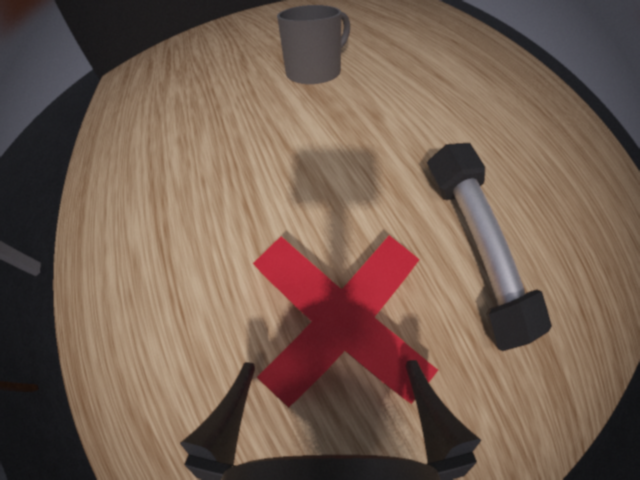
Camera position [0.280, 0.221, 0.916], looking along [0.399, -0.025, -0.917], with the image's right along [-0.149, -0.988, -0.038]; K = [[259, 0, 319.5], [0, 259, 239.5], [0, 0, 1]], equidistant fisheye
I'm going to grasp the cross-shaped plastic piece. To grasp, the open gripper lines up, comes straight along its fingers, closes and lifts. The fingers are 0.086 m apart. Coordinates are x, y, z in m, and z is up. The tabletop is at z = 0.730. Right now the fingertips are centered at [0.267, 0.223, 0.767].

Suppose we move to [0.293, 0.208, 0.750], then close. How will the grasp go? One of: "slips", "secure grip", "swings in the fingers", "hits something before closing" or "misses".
slips

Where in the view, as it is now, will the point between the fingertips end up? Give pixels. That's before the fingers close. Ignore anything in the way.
[347, 323]

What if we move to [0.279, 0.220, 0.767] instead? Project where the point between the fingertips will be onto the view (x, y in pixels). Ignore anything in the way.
[332, 347]

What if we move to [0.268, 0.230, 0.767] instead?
[317, 369]

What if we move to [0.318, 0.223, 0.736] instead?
[319, 293]

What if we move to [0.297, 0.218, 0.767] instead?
[331, 316]
